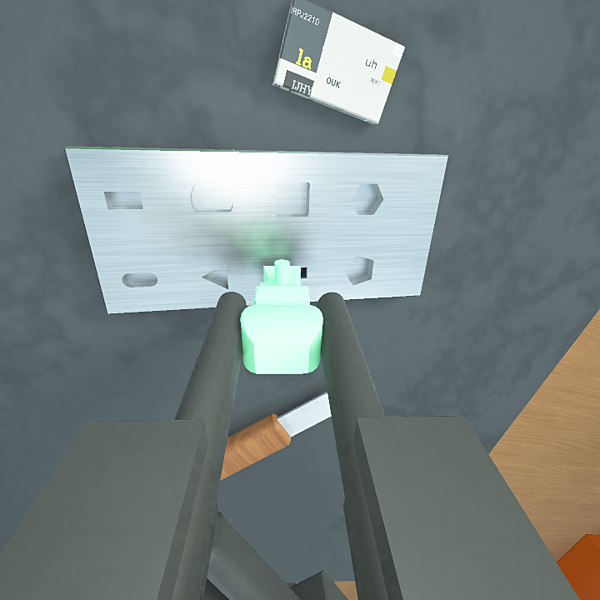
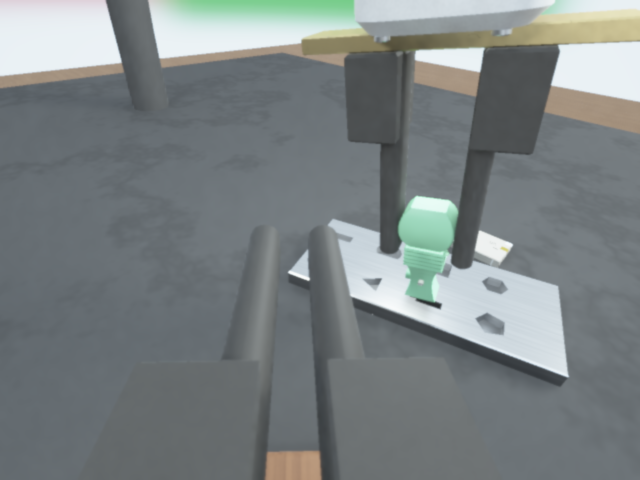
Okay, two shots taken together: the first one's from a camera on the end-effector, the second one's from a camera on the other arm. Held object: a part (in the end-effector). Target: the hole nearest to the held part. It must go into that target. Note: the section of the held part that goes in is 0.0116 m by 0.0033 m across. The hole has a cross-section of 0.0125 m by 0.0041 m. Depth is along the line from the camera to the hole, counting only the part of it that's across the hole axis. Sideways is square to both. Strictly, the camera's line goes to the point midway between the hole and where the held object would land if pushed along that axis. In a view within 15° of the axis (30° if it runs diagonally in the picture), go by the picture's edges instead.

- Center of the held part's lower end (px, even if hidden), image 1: (282, 274)
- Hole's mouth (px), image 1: (291, 273)
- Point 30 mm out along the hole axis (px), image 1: (305, 303)
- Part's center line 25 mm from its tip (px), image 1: (282, 301)
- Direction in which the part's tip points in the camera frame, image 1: [-0.05, -0.47, 0.88]
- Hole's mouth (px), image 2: (428, 302)
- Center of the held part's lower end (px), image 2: (421, 297)
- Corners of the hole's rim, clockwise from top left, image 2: (418, 295), (441, 303), (439, 308), (416, 300)
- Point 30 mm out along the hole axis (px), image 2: (442, 260)
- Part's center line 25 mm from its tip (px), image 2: (424, 262)
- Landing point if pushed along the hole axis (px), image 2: (420, 299)
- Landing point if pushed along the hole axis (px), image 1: (281, 273)

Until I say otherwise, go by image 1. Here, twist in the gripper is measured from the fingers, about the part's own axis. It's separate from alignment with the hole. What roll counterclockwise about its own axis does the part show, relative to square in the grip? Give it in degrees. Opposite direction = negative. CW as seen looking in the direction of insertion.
0

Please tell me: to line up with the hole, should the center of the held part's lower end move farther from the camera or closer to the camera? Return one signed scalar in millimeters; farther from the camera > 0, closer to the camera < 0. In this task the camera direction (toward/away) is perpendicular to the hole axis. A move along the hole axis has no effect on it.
1.7

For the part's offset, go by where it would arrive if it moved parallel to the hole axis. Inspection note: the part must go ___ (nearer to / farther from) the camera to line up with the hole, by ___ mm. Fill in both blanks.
Farther from, 1.7 mm

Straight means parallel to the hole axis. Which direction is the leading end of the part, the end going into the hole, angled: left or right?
right

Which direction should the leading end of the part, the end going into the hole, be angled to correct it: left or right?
left

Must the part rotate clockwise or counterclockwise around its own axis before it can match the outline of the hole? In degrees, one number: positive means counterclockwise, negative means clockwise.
0

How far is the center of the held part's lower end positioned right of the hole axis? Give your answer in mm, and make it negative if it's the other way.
-4.2

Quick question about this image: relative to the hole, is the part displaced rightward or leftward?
It's displaced leftward.
